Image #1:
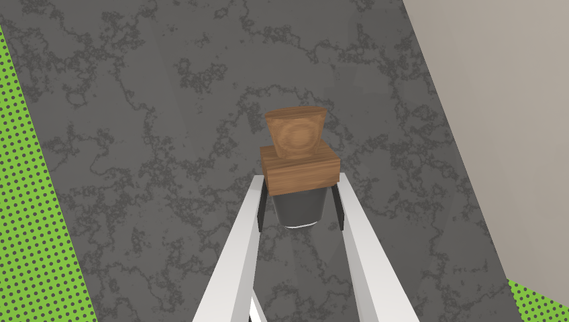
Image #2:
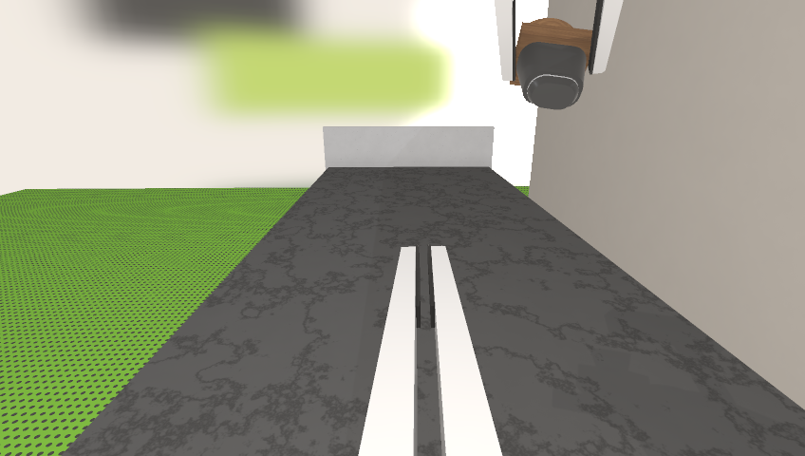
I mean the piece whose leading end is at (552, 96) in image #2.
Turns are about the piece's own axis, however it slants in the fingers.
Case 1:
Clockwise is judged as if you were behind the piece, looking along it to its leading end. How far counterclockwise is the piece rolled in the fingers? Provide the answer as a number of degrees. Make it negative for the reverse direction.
14
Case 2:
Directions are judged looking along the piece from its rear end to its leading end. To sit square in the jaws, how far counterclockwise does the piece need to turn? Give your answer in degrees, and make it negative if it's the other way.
-14
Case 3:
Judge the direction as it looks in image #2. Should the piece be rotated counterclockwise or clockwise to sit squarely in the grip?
Counterclockwise
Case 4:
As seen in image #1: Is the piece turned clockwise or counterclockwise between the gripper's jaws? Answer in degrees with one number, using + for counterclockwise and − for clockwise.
14
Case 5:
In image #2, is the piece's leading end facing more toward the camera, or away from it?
Toward
